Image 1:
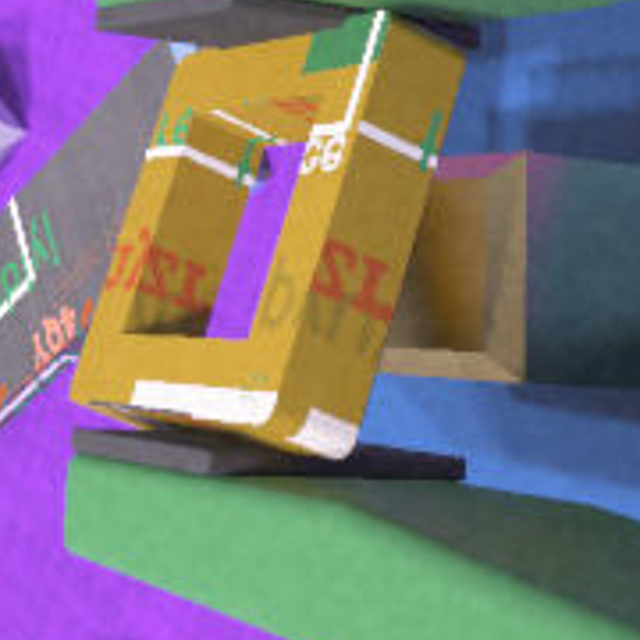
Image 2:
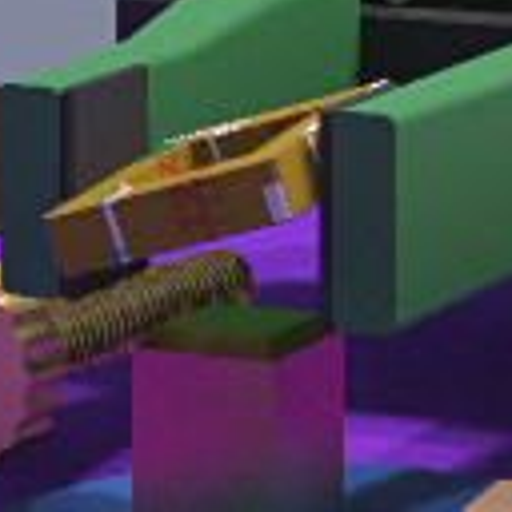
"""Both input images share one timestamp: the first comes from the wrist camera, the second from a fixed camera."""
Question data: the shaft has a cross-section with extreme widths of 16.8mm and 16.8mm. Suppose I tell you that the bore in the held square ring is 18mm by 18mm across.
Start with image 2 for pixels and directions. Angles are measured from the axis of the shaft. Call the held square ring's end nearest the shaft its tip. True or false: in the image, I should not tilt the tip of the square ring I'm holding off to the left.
False

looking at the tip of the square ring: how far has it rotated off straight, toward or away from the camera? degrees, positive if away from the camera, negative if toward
-2°

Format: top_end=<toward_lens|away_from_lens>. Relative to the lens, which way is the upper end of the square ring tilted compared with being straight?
top_end=away_from_lens

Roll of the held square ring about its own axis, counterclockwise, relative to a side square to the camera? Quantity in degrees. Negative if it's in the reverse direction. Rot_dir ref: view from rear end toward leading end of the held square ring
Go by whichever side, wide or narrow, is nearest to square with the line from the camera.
-32

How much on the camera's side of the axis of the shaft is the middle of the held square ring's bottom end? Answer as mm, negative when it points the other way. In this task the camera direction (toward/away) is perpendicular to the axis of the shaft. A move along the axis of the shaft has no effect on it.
0.4

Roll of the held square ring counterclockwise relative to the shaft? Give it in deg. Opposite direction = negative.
-1
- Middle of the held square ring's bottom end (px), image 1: (294, 252)
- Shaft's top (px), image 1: (422, 264)
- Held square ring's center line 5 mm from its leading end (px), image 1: (238, 227)
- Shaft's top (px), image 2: (239, 319)
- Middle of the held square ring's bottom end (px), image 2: (238, 208)
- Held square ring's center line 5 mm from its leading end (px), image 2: (223, 164)
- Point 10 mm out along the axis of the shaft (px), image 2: (240, 226)
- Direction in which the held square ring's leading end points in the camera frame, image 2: [0.32, 0.95, -0.04]
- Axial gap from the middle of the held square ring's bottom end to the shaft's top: 12.0 mm
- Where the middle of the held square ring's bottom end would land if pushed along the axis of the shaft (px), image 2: (237, 320)
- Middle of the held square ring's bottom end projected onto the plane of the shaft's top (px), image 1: (418, 264)

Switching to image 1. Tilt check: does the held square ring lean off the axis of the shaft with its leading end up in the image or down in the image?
Down

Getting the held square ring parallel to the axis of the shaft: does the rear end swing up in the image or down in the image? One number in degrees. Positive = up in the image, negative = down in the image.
-17
